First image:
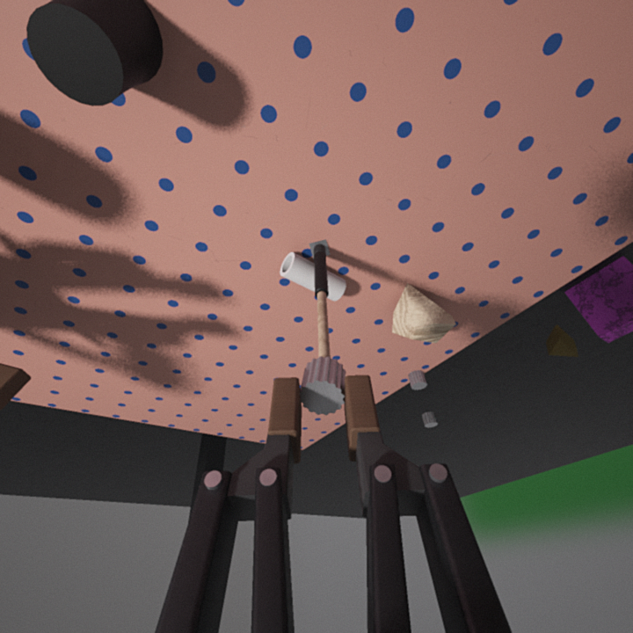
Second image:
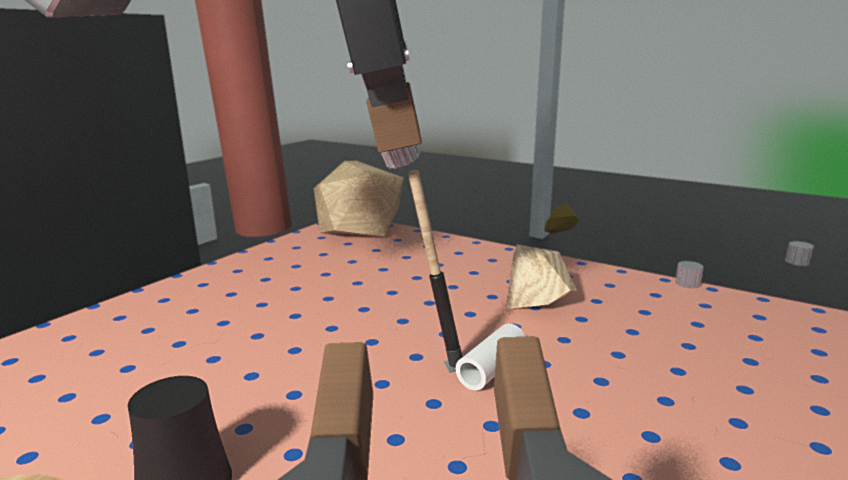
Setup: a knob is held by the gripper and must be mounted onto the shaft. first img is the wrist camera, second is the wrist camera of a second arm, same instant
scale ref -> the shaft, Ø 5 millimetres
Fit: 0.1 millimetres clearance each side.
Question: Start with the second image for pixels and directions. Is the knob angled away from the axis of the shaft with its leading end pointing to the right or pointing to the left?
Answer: right
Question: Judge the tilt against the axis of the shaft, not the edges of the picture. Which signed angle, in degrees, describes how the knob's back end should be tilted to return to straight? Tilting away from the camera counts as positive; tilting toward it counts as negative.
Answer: +7°
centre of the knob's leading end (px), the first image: (325, 373)
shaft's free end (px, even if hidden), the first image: (325, 367)
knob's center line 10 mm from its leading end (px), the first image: (322, 389)
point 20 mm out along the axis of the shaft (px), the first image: (326, 406)
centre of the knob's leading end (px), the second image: (403, 159)
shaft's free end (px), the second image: (413, 171)
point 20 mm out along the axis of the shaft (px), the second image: (403, 129)
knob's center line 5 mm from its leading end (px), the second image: (399, 150)
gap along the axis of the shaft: 6.4 mm
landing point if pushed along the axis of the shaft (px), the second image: (406, 172)
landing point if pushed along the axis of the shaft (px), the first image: (324, 361)
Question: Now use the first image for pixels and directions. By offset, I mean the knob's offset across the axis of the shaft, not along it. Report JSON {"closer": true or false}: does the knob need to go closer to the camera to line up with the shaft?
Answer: {"closer": false}
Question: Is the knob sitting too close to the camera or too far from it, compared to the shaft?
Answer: Too close
